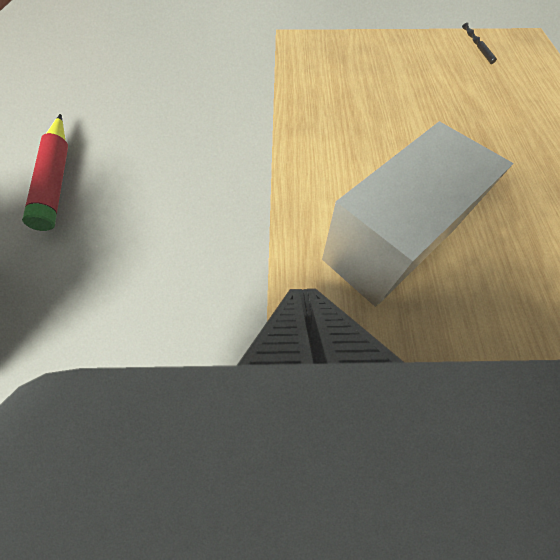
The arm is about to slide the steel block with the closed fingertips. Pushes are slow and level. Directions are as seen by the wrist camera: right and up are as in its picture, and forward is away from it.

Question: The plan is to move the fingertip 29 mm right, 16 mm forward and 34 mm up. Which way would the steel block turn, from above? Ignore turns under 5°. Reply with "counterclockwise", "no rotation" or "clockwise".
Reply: clockwise

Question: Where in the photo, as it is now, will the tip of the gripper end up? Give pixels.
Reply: (355, 236)

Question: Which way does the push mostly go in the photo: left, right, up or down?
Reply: up
